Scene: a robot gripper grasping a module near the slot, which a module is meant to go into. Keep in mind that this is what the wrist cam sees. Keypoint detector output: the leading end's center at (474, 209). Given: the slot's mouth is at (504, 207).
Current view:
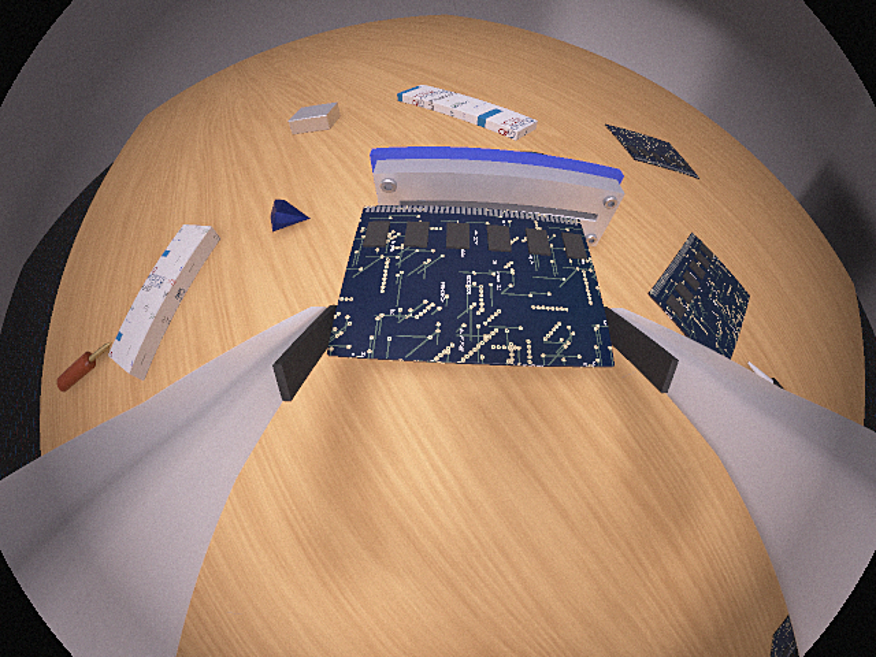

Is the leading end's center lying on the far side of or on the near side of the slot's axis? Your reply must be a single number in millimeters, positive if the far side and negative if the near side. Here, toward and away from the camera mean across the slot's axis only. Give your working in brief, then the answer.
Leading end at (474, 209), slot at (504, 207)
Gap along the axis ≈ 9.4 mm
Pushed straight in, it lands at (473, 193)
Its miss has a component of 17.1 px to the near side
Scale that way ≈ 1.84 px/mm
Offset = 17.1 / 1.84 = 9.3 mm
Answer: -9.3
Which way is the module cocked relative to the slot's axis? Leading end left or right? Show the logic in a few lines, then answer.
Leading end at (474, 209)
50 mm back along its center line: (477, 329)
If it were straight, that would be at (482, 328)
The difference has a component of 5.0 px left
At about 3.5 px/mm, that's 5.0 / 3.5 = 1.4 mm
Its tail end leans asin(1.4 / 50) = 2° that way, so its leading end points right
Answer: right
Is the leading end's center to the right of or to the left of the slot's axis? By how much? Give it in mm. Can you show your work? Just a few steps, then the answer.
Leading end at (474, 209), slot at (504, 207)
Gap along the axis ≈ 9.4 mm
Pushed straight in, it lands at (473, 193)
Its miss has a component of 29.1 px left
Scale that way ≈ 2.45 px/mm
Offset = 29.1 / 2.45 = 11.9 mm
Answer: left, 11.9 mm
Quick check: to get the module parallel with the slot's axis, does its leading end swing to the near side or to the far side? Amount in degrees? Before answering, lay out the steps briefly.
If it were straight, the module would be seen about 41° from end-on
It's seen about 42° from end-on
Its tail end leans 42 - 41 = 1° to the far side, so its leading end points to the near side
Answer: far side, 1°
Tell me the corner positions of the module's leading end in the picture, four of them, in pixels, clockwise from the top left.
(369, 205), (575, 218), (573, 221), (369, 208)
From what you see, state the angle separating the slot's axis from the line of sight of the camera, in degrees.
42°
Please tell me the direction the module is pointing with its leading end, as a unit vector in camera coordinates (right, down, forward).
[0.05, -0.90, 0.43]
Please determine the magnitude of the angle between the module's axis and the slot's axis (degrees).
2°
